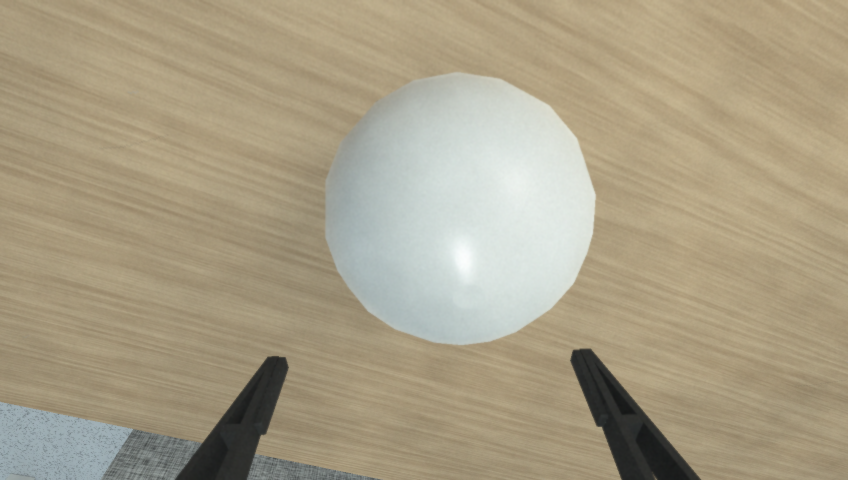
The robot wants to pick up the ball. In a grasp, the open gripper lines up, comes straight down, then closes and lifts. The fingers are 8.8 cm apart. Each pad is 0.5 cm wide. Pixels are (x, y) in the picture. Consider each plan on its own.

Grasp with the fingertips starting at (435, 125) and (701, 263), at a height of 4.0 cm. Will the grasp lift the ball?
No.

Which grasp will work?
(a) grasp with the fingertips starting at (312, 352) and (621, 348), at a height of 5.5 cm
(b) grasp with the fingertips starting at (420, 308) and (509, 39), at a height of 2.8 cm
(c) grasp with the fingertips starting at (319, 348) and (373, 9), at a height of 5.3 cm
(b)
